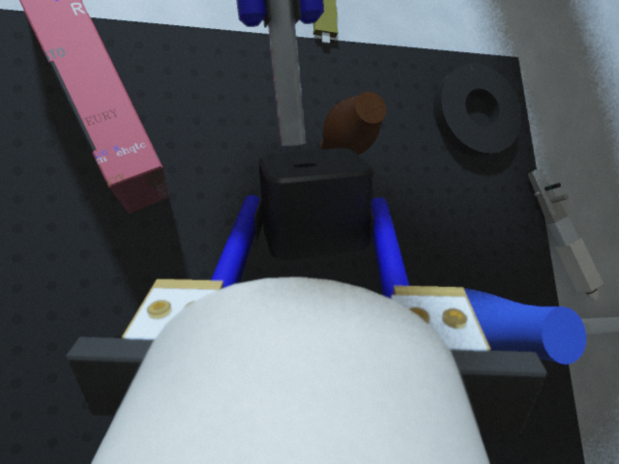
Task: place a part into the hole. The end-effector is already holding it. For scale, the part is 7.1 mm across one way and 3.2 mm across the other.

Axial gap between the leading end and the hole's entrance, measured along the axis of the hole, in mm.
10.9 mm
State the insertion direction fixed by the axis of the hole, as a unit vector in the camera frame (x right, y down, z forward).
[0.01, 0.89, 0.46]
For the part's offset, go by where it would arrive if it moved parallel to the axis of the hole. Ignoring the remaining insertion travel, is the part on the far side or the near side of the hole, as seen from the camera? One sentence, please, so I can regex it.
It is on the near side.
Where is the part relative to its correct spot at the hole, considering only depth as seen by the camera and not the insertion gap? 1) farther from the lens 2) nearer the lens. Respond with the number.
2
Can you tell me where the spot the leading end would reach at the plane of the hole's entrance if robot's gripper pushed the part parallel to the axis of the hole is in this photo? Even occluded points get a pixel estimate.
[294, 182]
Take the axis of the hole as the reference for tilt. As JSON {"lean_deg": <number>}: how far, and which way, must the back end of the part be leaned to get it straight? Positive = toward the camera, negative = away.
{"lean_deg": 11.0}
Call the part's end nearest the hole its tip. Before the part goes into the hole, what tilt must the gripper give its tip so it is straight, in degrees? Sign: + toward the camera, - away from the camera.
-11.0°
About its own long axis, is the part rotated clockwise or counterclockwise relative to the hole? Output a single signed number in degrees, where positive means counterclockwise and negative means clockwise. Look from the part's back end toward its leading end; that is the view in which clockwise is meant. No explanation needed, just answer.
-18.2
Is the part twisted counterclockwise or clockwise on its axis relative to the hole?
Clockwise
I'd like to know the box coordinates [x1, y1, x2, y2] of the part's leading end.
[281, 144, 306, 147]
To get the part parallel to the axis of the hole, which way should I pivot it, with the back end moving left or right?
Right
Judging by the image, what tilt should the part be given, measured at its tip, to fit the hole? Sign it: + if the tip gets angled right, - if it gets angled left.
-4.1°
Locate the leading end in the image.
[293, 146]
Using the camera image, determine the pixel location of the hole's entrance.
[304, 165]
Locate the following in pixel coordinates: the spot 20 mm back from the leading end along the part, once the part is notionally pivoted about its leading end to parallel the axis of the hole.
[291, 69]
